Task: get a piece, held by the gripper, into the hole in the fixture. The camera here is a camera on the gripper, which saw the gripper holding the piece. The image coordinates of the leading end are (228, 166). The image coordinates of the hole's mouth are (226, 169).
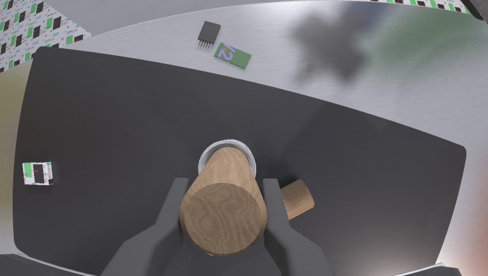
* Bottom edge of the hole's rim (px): (227, 192)
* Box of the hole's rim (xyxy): [203, 146, 250, 192]
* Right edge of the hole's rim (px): (250, 169)
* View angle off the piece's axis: 9°
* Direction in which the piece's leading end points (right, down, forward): [-0.04, -0.05, 1.00]
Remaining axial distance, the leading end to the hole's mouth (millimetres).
Hard to tell when looking along the axis: about 0 to 14 mm. A side view would help.
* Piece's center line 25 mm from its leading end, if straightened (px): (226, 171)
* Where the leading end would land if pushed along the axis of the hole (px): (228, 166)
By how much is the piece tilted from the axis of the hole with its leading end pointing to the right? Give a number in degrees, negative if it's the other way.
-2
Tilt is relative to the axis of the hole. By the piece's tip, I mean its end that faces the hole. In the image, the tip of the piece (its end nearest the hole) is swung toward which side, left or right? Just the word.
left
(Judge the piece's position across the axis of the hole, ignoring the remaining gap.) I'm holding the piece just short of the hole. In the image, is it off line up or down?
up
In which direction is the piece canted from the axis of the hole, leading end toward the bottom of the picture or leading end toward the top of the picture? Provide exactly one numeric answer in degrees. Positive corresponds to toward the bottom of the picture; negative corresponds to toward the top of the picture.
-2
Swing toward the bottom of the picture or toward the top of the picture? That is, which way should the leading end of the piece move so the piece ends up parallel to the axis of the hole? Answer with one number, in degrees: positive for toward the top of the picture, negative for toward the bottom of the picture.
-2
